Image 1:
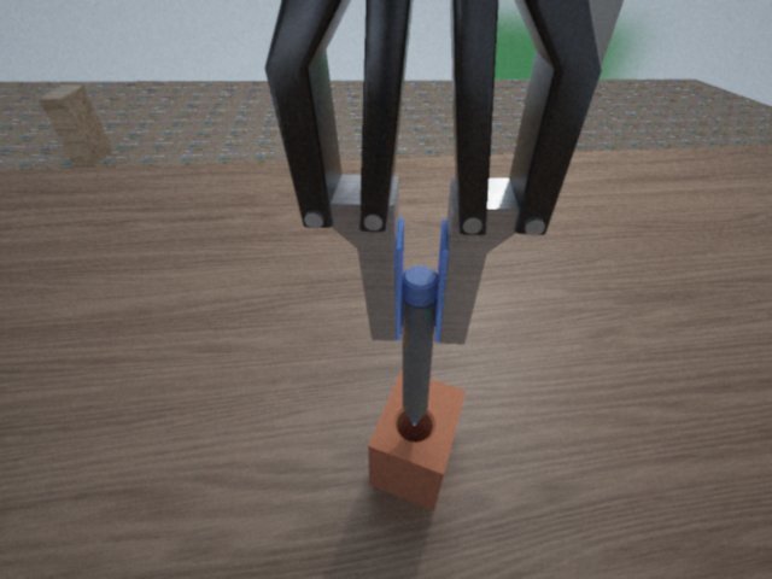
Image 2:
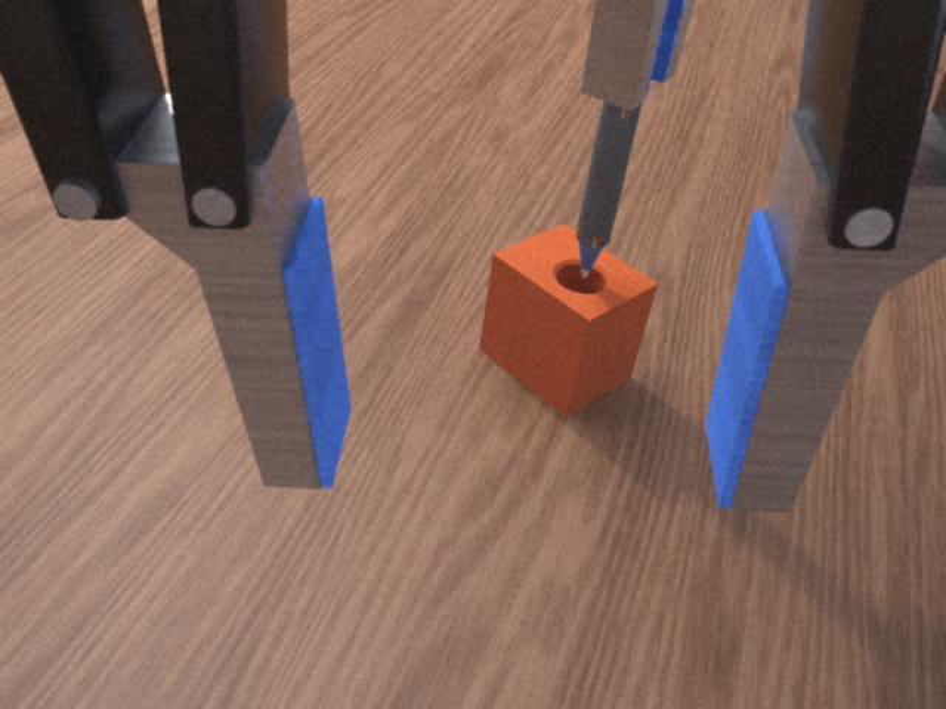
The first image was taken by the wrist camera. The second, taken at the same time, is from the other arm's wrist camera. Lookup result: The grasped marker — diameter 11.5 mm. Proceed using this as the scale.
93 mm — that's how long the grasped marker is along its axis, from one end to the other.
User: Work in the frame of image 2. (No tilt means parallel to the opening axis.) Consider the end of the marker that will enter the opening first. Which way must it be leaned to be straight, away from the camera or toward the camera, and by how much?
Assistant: Toward the camera, 3°

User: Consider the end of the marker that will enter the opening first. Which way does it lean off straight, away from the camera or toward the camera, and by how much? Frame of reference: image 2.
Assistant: Away from the camera, 3°

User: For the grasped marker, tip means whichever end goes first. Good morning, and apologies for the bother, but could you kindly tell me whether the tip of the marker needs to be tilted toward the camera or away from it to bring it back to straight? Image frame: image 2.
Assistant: Toward
